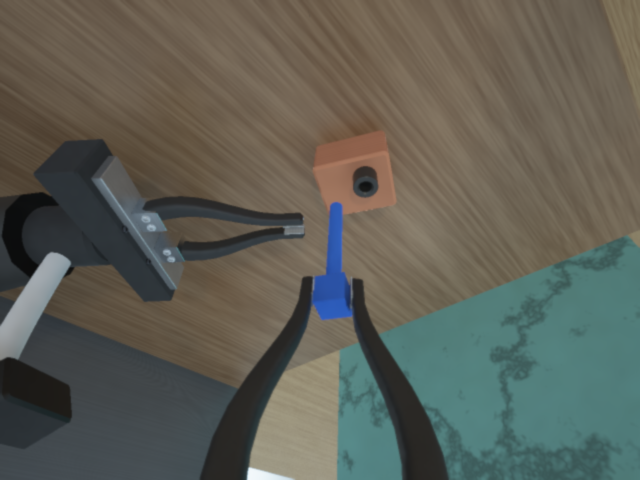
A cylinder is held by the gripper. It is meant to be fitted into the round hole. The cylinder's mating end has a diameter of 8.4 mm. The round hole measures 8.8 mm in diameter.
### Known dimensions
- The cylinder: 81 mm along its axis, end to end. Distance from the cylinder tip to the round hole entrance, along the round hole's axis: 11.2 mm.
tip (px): (336, 207)
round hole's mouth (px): (365, 187)
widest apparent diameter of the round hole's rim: 13 px
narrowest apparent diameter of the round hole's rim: 11 px
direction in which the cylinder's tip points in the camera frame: [0.06, -0.68, 0.73]
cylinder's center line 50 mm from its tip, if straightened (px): (333, 263)
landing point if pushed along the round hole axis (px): (336, 197)
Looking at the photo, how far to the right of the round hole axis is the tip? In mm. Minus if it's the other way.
-20
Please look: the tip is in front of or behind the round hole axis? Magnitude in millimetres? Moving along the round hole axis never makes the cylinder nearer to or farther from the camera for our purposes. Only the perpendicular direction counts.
behind, 7 mm
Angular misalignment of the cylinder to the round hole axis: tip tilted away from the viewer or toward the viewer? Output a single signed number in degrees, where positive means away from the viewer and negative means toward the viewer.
1
